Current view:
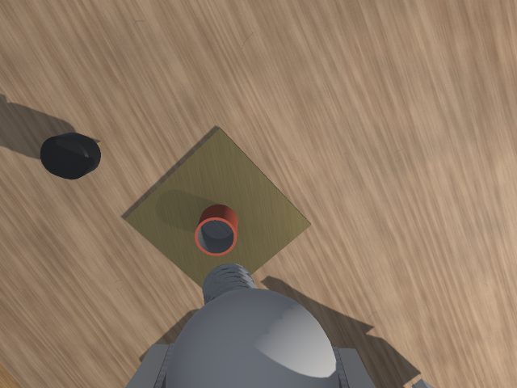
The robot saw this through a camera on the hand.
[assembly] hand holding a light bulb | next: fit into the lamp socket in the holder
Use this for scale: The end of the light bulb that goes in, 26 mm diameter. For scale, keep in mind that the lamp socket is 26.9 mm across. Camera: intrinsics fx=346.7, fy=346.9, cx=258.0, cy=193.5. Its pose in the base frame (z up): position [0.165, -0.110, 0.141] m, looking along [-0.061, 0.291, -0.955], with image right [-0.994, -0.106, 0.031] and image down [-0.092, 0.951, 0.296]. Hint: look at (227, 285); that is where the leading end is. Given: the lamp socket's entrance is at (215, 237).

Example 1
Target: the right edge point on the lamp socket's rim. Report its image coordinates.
(233, 239)

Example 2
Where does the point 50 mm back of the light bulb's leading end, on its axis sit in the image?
(247, 356)

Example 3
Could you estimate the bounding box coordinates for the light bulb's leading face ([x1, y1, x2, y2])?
[204, 263, 250, 306]

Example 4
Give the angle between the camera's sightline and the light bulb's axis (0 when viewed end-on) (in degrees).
32°

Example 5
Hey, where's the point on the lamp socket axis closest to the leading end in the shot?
(201, 304)

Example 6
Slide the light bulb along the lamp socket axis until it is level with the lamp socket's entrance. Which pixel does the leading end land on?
(233, 222)

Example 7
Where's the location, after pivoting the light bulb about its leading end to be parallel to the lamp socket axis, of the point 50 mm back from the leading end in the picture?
(220, 360)

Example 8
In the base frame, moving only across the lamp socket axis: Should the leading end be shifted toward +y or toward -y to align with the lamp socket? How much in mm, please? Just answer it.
+y, 12 mm

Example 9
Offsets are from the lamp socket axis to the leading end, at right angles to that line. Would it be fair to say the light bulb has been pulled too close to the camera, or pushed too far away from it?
pulled

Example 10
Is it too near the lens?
Yes

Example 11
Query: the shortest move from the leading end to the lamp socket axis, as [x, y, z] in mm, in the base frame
[12.3, 12.4, 0.0]

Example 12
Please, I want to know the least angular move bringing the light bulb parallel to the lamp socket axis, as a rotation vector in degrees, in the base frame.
[-2, 11, 0]

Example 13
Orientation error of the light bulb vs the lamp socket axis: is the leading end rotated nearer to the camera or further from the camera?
further

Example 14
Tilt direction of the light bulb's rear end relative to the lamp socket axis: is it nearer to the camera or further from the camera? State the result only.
nearer

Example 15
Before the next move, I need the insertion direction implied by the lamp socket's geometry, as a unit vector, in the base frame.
[0.00, 0.00, -1.00]

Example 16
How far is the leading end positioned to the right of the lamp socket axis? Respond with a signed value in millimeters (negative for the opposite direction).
11

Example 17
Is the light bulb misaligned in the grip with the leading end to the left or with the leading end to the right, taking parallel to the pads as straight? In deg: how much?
left, 14°

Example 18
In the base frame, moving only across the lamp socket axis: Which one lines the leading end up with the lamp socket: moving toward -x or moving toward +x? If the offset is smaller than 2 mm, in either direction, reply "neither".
+x
